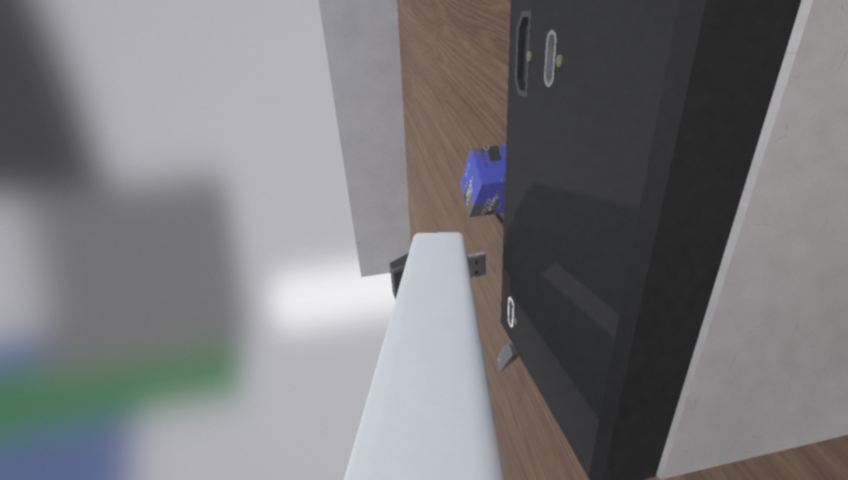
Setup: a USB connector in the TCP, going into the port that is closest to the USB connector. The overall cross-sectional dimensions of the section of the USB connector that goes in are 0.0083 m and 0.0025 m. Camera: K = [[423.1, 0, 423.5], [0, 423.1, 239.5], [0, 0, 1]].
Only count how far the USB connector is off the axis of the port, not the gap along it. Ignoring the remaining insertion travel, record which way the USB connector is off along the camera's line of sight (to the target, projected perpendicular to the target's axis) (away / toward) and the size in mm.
Away, 5 mm
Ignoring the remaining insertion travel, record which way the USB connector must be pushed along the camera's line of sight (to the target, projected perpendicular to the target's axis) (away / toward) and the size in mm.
Toward, 5 mm
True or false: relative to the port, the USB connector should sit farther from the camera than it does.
False
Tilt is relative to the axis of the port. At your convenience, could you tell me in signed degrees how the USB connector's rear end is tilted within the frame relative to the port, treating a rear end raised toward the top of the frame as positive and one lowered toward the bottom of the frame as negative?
-3.2°
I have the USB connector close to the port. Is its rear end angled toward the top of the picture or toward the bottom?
Bottom
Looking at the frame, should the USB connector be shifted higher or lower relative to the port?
Lower
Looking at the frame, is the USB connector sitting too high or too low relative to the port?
Too high
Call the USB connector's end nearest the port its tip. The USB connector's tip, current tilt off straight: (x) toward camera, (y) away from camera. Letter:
y
